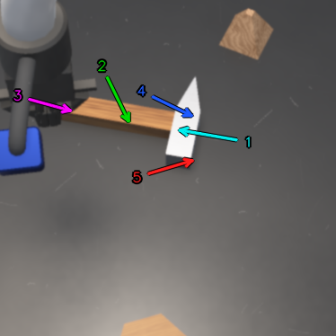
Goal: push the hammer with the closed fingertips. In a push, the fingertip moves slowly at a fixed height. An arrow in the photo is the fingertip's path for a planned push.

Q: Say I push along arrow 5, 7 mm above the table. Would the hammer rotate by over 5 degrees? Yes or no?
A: Yes
